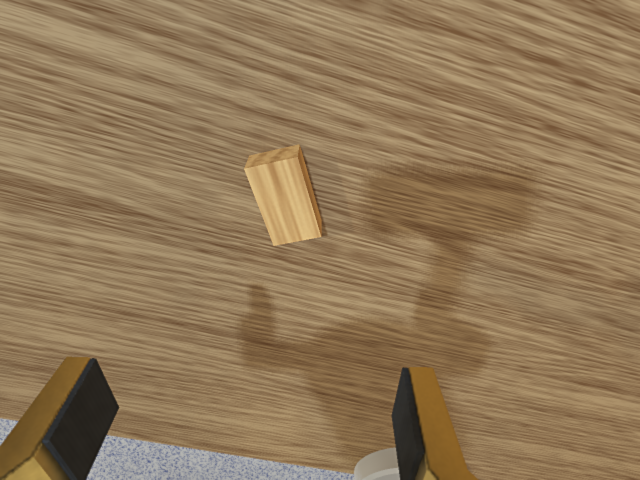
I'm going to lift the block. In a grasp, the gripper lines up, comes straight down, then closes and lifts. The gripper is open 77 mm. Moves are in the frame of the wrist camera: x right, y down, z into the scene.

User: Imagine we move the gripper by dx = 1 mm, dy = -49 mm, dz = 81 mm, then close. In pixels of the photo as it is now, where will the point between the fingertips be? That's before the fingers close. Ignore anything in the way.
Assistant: (283, 219)

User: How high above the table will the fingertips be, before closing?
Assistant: 23 mm

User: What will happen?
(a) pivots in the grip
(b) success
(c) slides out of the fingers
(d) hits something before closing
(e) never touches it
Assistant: e
